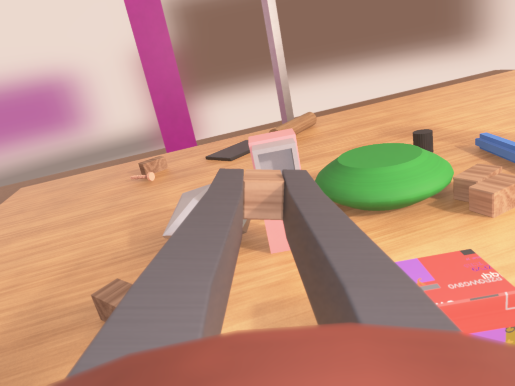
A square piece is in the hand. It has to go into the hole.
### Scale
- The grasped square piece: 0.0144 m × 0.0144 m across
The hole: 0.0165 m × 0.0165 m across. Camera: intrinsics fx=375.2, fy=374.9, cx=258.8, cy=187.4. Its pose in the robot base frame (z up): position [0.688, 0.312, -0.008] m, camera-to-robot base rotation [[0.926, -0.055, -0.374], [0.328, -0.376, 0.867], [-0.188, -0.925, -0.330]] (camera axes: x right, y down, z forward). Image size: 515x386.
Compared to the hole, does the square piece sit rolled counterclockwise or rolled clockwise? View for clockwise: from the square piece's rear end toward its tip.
Clockwise

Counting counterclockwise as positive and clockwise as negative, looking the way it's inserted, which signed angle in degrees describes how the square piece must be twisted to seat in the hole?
12.2°

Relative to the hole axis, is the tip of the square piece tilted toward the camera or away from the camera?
Away

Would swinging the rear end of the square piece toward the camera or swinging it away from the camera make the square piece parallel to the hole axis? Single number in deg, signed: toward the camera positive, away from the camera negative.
-8.5

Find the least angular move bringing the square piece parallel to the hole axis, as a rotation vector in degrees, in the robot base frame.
[8, 3, 0]

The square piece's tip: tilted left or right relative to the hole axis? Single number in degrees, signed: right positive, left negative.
0.2

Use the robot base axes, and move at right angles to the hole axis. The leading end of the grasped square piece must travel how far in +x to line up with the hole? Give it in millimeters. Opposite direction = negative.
7.5

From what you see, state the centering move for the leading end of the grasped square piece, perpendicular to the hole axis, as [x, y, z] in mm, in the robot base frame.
[7.5, 2.9, 0.4]

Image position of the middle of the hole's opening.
[277, 167]

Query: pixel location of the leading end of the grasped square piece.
[262, 185]

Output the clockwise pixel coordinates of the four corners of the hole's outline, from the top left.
[257, 154], [291, 148], [297, 180], [263, 186]

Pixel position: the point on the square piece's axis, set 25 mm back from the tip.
[263, 198]

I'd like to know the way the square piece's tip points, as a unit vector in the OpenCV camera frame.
[0.01, -0.19, 0.98]

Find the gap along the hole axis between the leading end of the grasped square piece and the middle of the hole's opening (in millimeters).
21.3 mm

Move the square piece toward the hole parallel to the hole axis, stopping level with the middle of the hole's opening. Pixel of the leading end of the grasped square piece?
[261, 171]

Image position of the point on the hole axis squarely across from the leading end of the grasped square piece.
[281, 181]
